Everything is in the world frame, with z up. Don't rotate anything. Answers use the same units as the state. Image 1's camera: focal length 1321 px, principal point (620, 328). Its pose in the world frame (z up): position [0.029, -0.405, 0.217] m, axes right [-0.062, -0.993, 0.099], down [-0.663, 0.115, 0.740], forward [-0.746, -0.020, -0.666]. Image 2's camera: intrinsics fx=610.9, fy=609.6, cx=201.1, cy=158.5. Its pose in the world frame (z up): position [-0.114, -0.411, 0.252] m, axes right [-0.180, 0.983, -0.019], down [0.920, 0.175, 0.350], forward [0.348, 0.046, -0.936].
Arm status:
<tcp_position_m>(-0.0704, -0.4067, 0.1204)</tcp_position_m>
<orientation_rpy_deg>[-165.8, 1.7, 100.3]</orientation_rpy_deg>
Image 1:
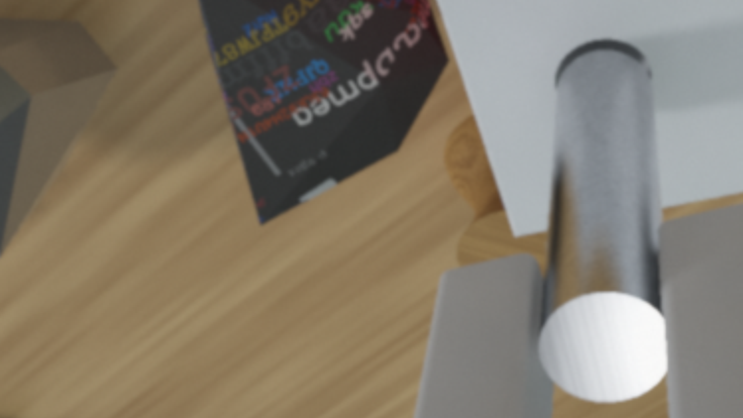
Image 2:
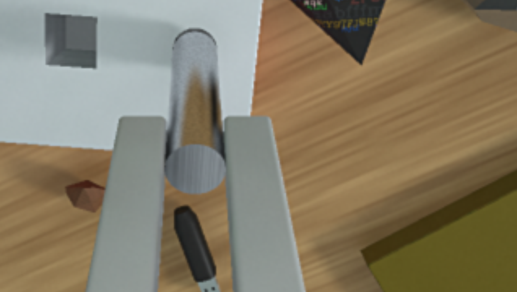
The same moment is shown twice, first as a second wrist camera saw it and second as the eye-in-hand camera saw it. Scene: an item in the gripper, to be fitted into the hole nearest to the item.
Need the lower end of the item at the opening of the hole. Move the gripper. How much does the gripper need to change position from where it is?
(0.0000, -0.0001, -0.0035)

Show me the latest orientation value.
[-165.8, 1.7, 100.3]
